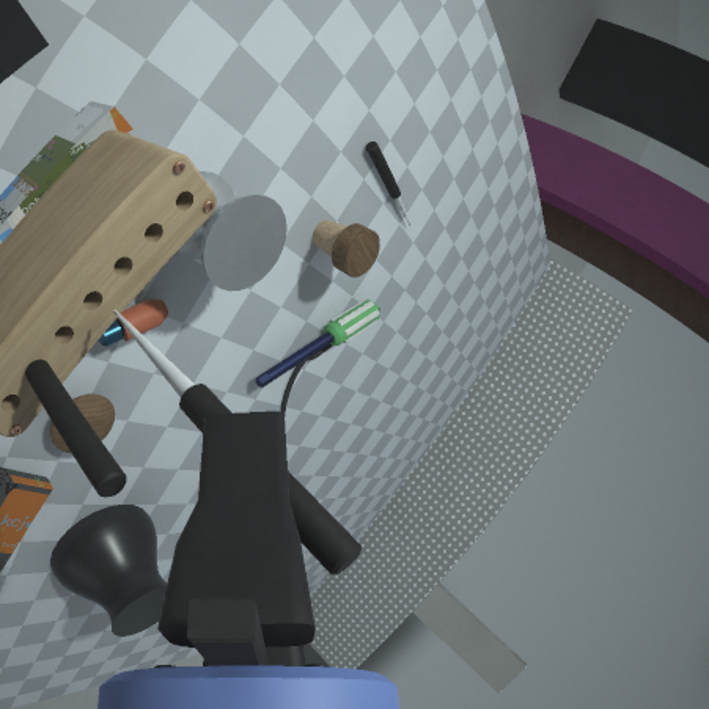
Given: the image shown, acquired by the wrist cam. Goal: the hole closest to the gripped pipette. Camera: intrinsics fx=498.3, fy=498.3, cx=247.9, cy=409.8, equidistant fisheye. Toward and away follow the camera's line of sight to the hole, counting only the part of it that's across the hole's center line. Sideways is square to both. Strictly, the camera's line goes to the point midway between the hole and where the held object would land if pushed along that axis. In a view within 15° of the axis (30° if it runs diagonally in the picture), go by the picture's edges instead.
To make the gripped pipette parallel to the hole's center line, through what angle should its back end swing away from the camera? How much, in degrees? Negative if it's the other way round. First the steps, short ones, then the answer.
Leading end at (114, 311)
50 mm back along its center line: (196, 400)
If it were straight, that would be at (195, 391)
The difference has a component of 7.3 px further from the camera
At about 2.24 px/mm, that's 7.3 / 2.24 = 3.3 mm
Its back end leans asin(3.3 / 50) = 4° that way, so its leading end points nearer to the camera
Answer: -4
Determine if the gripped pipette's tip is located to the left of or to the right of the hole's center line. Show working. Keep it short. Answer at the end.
Leading end at (114, 311), hole at (93, 300)
Gap along the axis ≈ 11.7 mm
Pushed straight in, it lands at (100, 296)
Its miss has a component of 8.3 px to the right
Scale that way ≈ 2.81 px/mm
Offset = 8.3 / 2.81 = 3.0 mm
Answer: Right
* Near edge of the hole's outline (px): (87, 294)
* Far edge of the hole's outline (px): (98, 306)
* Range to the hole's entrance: 18.1 cm
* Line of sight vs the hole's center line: 36°
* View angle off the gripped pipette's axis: 42°
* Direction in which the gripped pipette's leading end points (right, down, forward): [-0.62, -0.62, 0.49]
